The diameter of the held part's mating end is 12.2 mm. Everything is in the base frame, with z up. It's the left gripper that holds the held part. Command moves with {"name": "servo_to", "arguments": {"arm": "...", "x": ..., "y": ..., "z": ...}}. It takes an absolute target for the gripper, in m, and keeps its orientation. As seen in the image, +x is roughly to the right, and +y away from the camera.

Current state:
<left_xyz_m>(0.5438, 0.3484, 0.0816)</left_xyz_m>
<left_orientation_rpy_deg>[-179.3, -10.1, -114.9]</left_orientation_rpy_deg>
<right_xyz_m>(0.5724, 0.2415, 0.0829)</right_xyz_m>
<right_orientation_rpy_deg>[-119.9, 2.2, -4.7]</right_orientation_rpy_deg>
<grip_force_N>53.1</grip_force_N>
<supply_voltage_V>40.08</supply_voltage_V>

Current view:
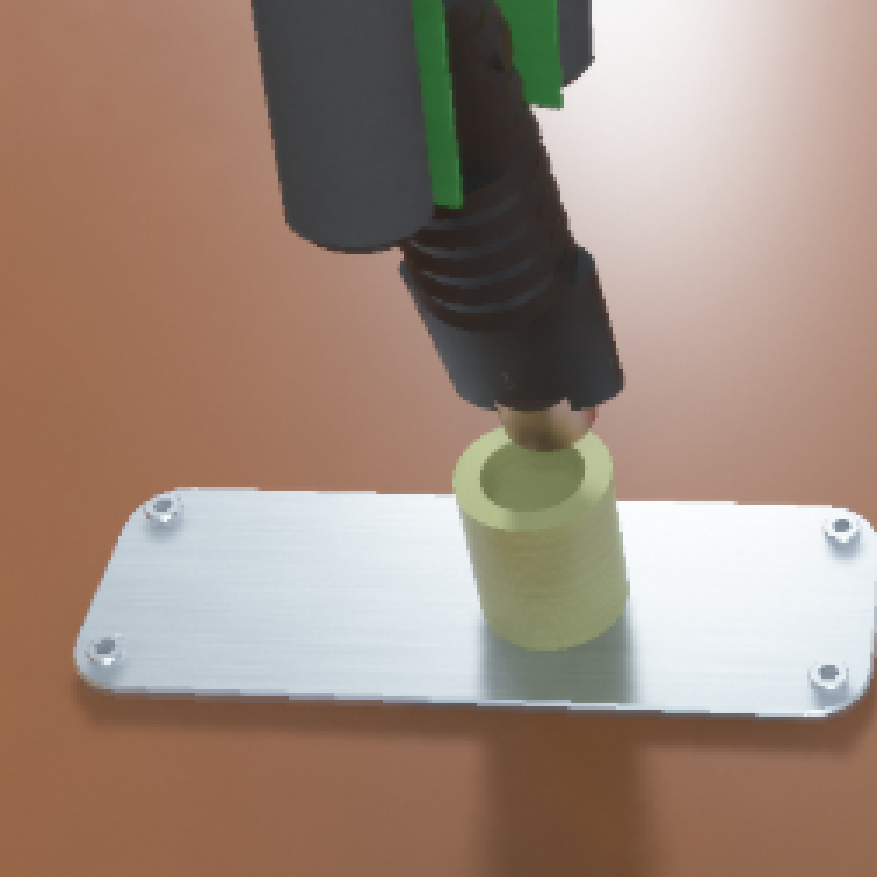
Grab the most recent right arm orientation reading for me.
[-119.9, 2.2, -4.7]
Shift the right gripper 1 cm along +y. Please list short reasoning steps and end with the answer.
Now at (0.5724, 0.2415, 0.0829)
Move by (0.0000, 0.0100, 0.0000)
x: 0.5724 + 0.0000 = 0.5724
y: 0.2415 + 0.0100 = 0.2515
z: 0.0829 + 0.0000 = 0.0829
Answer: {"name": "servo_to", "arguments": {"arm": "right", "x": 0.5724, "y": 0.2515, "z": 0.0829}}
